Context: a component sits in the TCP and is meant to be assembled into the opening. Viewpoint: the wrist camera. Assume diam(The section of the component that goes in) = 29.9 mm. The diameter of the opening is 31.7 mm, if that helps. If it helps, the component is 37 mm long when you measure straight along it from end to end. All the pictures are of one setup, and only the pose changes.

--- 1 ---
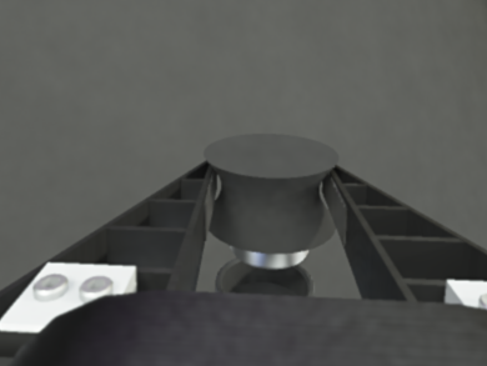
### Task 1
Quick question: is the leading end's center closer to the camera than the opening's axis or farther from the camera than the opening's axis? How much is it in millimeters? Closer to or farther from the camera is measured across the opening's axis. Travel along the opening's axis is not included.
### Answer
3 mm farther
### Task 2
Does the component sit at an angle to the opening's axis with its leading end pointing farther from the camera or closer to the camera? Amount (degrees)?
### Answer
0°
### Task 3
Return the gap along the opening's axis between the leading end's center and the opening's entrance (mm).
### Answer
12

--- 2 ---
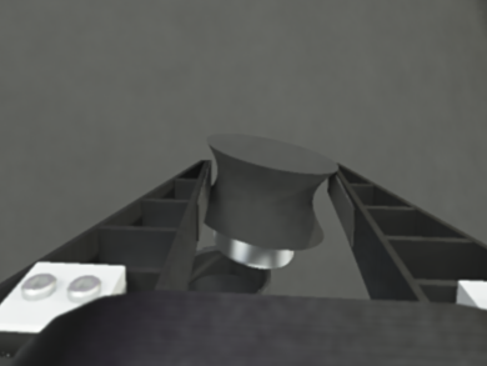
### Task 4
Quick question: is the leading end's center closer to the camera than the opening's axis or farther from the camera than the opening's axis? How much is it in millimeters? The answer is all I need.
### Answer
2 mm farther
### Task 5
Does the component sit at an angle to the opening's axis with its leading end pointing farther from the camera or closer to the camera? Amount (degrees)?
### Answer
5° closer
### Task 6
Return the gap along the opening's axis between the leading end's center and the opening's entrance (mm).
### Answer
9

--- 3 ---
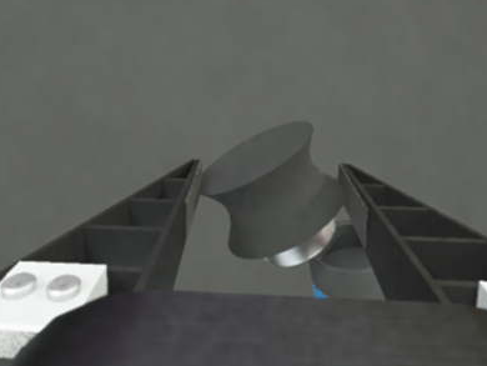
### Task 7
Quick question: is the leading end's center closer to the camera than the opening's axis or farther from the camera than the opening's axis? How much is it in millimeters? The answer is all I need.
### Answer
9 mm closer
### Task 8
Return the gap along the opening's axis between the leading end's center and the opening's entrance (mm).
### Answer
9

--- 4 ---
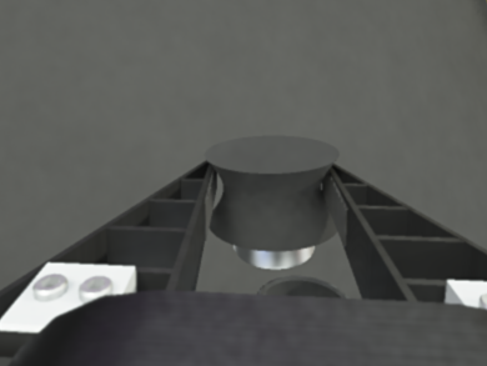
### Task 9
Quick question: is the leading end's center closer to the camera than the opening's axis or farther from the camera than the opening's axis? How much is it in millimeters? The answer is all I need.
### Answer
4 mm closer
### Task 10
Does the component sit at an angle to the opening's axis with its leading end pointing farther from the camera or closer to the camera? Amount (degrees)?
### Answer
2° farther
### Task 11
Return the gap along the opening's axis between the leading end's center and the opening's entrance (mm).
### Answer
22

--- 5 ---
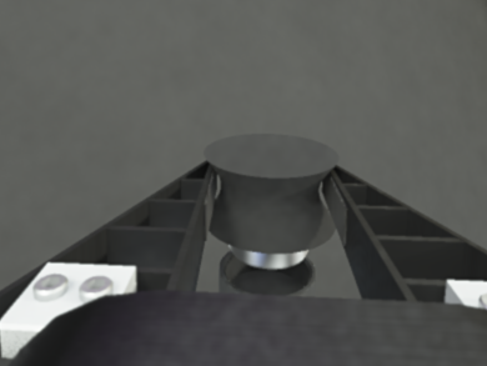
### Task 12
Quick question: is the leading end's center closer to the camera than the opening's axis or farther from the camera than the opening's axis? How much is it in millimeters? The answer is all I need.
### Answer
0 mm
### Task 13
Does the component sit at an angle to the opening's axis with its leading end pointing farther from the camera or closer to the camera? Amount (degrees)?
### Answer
0°
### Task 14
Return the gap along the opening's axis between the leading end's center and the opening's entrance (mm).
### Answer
8

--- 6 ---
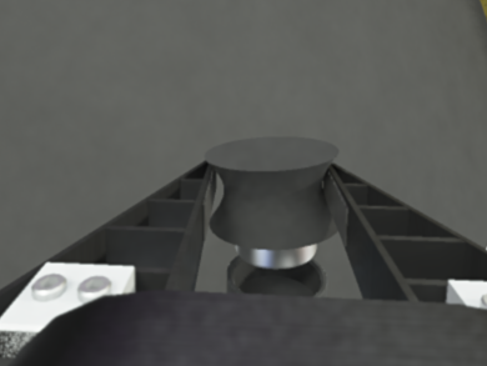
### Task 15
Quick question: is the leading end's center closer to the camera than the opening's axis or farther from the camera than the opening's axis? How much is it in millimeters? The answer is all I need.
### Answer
3 mm farther
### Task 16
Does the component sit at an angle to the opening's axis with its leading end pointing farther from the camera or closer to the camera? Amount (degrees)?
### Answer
3° closer
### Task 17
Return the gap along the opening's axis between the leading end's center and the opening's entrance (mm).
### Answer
8

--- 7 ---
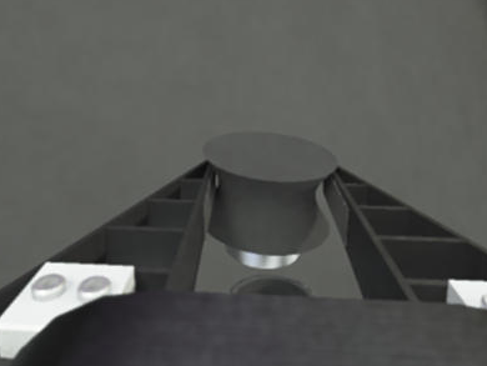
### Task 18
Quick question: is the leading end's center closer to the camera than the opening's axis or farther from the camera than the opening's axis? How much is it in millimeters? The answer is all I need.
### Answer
2 mm closer
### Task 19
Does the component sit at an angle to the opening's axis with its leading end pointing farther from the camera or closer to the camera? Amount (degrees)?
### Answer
2° farther
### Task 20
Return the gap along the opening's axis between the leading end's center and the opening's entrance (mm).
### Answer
25

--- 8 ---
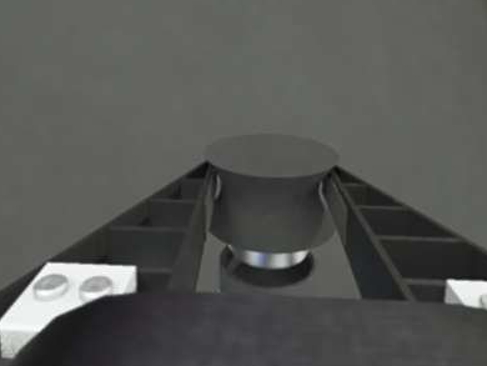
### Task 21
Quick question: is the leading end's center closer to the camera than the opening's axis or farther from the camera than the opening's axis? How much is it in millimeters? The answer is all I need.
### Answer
0 mm
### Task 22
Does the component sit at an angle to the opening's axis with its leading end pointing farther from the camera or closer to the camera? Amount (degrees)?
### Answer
0°
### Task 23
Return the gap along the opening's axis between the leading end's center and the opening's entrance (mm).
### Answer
5
